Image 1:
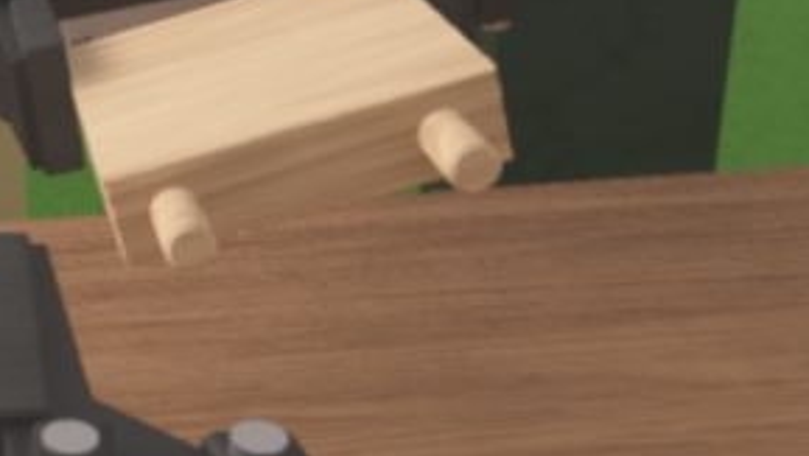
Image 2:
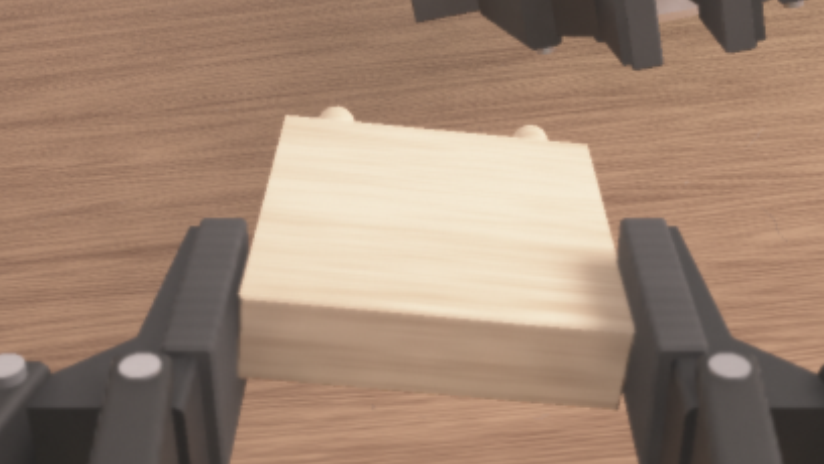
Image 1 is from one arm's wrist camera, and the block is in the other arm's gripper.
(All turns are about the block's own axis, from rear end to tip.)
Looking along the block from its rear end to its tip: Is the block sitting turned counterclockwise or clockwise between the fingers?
clockwise
